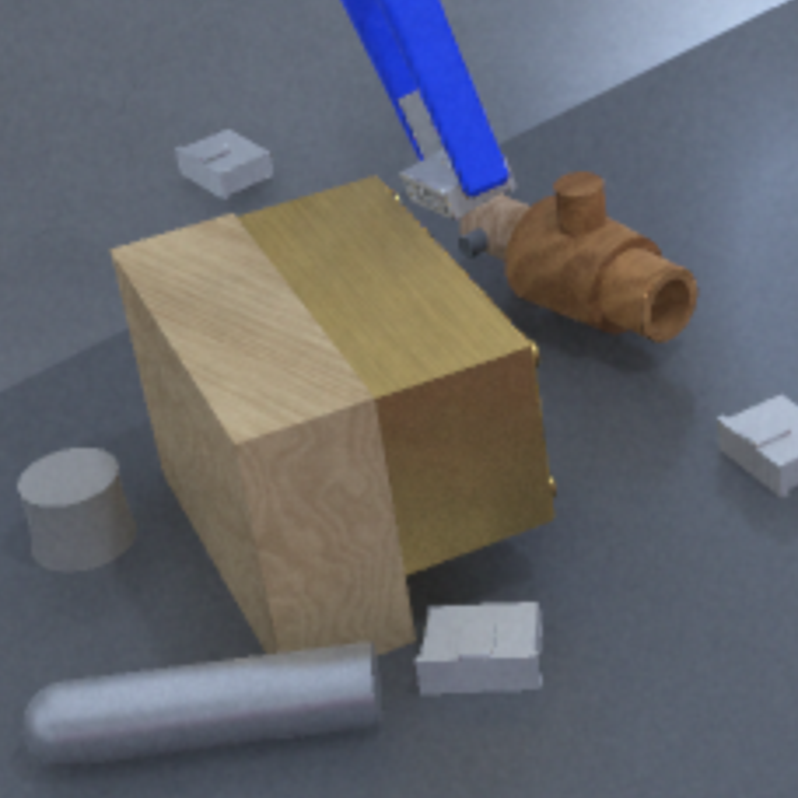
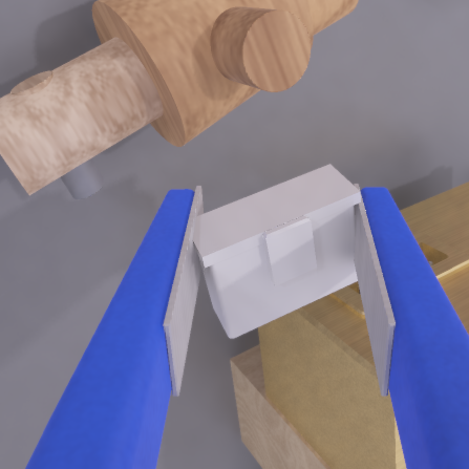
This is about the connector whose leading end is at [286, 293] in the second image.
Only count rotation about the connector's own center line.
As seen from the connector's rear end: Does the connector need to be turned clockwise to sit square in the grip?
Yes
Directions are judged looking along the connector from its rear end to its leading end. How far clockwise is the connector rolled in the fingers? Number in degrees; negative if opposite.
-25.3
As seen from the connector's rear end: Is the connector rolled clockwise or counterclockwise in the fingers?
Counterclockwise
